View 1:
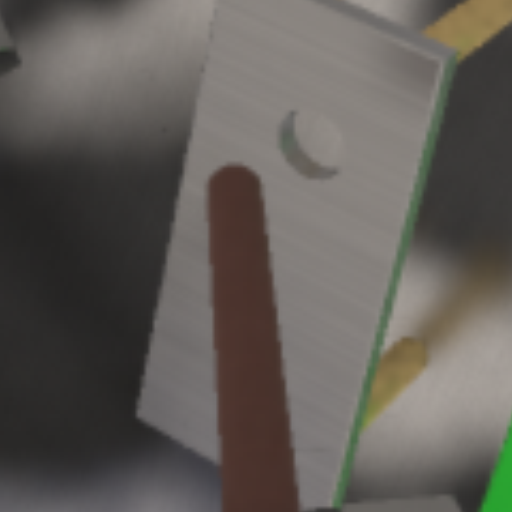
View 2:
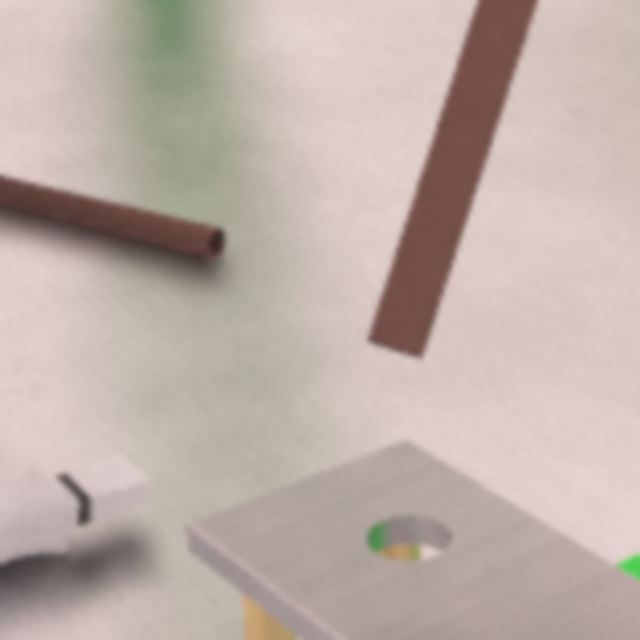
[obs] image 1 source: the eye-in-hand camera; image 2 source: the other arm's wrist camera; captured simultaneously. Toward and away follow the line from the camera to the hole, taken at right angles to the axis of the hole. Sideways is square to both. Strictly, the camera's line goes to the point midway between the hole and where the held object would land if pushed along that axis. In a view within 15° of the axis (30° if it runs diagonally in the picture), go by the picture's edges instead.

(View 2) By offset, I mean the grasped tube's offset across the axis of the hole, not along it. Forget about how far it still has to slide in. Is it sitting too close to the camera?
No

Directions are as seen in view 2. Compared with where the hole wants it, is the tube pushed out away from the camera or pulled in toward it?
Pushed out

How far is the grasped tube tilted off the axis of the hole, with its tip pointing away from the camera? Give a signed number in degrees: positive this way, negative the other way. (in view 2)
-29

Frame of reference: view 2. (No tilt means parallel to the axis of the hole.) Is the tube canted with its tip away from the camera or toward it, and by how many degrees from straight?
Tip toward the camera, 29°

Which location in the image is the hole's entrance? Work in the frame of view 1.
(311, 144)

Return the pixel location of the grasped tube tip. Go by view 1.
(234, 190)

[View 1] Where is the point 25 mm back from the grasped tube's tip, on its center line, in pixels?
(243, 303)

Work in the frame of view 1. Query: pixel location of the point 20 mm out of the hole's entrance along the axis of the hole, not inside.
(212, 217)

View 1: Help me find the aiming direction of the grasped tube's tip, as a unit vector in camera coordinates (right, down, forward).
[-0.02, -0.28, 0.96]

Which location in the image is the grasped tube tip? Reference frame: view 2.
(394, 350)

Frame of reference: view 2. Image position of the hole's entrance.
(408, 537)

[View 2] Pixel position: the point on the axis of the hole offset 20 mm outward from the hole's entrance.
(406, 355)

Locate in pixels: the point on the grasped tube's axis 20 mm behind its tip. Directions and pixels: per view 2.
(459, 151)

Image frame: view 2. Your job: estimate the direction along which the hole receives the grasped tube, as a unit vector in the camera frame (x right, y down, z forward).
[-0.03, 0.88, 0.47]

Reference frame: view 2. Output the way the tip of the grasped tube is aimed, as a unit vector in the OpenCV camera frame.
[-0.30, 0.95, -0.05]

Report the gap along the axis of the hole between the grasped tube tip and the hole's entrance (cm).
1.9 cm

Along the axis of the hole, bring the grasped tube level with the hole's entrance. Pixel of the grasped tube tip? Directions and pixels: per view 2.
(397, 519)

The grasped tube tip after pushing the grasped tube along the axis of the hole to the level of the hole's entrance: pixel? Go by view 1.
(326, 122)

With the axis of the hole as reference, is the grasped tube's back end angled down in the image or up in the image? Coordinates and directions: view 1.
Down

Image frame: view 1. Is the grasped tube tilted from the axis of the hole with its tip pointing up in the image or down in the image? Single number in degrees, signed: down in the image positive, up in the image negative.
-20
